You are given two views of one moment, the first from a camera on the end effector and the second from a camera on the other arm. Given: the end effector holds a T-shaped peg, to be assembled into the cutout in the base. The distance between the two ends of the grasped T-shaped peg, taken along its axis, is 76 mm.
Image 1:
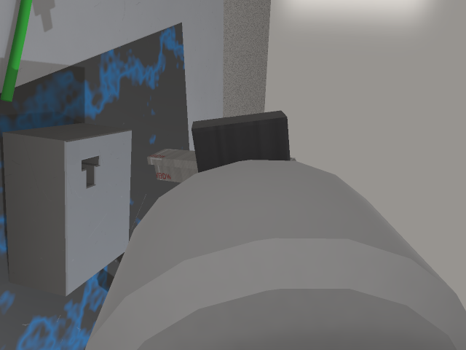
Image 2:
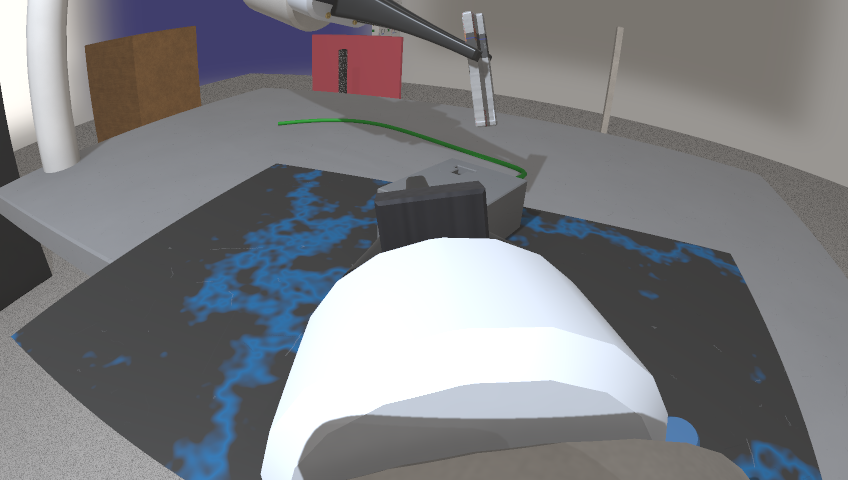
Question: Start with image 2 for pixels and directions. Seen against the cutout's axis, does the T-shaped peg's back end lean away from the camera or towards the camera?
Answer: away
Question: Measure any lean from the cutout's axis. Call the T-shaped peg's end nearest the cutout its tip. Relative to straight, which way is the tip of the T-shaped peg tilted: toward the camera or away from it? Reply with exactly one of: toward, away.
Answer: toward
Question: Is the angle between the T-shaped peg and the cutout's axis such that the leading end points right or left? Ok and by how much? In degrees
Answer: 12 deg right
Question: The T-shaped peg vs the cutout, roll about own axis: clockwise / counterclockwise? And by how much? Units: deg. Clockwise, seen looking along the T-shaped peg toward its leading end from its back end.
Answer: 11 deg counterclockwise
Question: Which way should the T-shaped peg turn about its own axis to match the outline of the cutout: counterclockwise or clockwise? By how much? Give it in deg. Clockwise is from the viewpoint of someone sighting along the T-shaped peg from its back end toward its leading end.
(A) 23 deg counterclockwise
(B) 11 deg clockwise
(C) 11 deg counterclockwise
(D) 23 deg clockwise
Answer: B
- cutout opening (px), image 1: (91, 171)
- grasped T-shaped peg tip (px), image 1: (157, 165)
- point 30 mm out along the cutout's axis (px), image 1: (143, 180)
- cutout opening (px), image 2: (460, 170)
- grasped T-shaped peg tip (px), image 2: (484, 126)
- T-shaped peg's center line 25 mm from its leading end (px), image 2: (480, 88)
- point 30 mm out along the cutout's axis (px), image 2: (464, 127)
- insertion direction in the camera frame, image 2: [-0.06, 0.86, 0.50]
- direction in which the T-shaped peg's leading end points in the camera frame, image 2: [0.12, 0.96, 0.25]
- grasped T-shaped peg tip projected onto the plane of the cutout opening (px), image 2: (479, 172)
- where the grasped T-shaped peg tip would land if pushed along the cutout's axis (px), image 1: (103, 157)
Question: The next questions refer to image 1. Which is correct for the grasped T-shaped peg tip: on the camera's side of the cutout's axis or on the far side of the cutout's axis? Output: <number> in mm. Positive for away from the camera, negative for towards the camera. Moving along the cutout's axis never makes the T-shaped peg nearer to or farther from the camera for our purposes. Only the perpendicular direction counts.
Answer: 9.1
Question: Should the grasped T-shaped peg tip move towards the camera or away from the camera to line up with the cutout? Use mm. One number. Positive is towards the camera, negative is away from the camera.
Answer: 9.1
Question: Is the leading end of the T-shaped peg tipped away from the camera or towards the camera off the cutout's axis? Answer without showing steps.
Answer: away
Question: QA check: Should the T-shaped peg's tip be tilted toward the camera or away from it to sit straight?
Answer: The tip should be tilted 18° toward the camera.
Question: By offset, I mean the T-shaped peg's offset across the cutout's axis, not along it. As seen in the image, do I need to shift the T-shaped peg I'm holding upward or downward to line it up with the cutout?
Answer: downward
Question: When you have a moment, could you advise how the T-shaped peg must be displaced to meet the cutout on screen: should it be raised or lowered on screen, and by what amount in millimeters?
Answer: Lowered, 8.7 mm
